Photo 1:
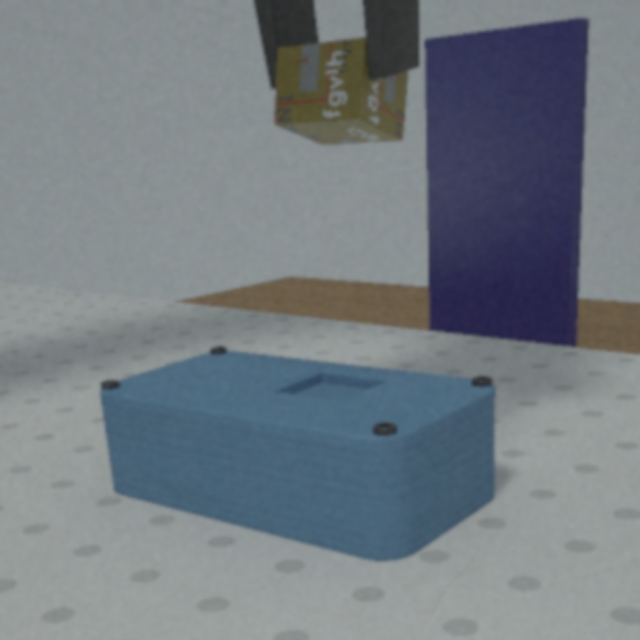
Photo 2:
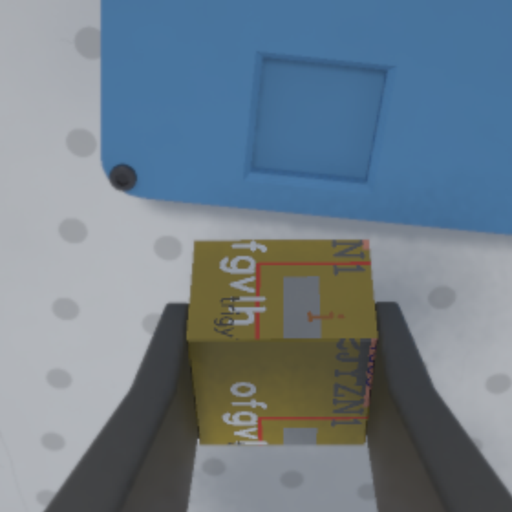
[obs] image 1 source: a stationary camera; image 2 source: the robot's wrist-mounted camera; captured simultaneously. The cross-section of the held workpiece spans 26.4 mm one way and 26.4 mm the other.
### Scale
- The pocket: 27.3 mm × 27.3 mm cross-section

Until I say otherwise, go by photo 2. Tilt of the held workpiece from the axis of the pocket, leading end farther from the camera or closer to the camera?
Closer

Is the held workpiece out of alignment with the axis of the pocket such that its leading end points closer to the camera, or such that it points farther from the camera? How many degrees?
15° closer

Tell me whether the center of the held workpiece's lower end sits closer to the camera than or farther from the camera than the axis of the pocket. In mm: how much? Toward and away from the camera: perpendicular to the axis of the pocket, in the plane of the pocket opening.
1.4 mm closer

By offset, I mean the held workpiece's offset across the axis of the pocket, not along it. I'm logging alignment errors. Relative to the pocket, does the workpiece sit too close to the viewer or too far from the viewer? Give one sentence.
It sits too close to the viewer.

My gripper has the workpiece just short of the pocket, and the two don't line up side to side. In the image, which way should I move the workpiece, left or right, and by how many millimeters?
Right, 8.0 mm

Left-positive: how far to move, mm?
-8.0 mm

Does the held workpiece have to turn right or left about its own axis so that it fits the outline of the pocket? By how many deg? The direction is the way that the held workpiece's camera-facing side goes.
7° right
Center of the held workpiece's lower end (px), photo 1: [339, 133]
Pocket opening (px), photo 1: [329, 382]
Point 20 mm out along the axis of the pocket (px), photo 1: [326, 318]
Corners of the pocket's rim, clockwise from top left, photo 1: [267, 388], [321, 368], [391, 377], [339, 399]
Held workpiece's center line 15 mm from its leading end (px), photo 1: [343, 76]
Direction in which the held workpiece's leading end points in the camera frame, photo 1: [-0.07, 0.99, 0.15]
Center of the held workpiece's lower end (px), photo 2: [281, 297]
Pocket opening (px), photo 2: [317, 126]
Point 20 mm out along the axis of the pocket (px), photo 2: [320, 164]
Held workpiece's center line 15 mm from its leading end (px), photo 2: [281, 370]
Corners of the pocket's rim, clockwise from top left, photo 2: [262, 59], [388, 73], [367, 187], [250, 175]
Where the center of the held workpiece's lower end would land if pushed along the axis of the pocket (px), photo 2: [281, 122]
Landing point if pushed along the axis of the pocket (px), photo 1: [351, 385]

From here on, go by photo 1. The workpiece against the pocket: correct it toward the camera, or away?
away

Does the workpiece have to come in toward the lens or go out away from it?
out

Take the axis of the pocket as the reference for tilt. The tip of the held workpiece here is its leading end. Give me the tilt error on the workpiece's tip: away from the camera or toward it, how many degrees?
Toward the camera, 13°
